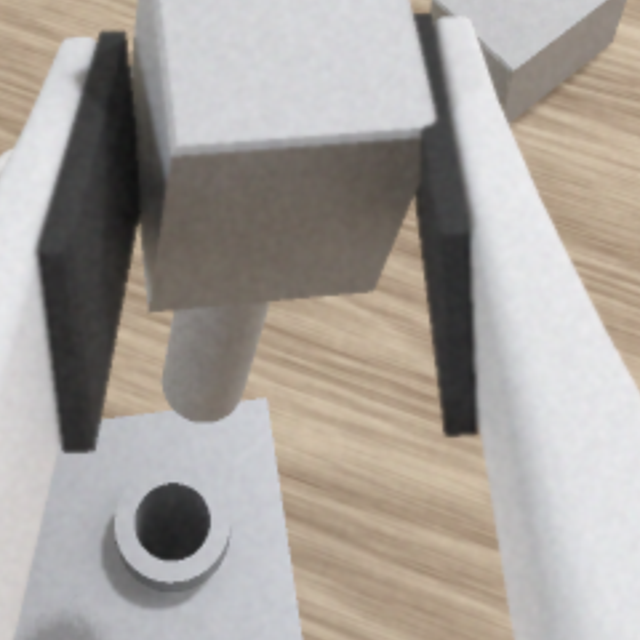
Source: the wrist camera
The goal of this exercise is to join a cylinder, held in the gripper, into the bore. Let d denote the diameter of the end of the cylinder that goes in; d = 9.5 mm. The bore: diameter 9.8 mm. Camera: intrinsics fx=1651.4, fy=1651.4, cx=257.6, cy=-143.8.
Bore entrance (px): (172, 521)
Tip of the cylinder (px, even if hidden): (202, 385)
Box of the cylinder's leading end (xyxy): [172, 355, 233, 415]
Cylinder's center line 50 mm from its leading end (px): (247, 195)
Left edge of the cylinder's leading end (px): (172, 386)
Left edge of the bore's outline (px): (134, 524)
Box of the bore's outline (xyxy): [134, 482, 210, 561]
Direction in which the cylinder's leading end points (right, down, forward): [-0.11, 0.60, 0.79]
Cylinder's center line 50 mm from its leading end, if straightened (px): (197, 169)
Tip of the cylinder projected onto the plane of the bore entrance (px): (204, 483)
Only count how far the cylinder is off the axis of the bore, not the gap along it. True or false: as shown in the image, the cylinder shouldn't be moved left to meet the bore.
False
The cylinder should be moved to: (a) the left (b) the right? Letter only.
a
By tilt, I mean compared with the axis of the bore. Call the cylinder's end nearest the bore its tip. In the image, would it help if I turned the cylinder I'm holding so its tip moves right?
Yes
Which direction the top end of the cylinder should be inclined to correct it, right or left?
It should be inclined to the left.
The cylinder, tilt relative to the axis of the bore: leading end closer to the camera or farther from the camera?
Farther
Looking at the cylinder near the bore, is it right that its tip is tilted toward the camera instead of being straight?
No
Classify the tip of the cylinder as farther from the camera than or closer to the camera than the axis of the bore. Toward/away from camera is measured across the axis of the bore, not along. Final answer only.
Farther
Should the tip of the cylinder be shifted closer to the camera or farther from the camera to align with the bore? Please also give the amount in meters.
Closer, 0.004 m
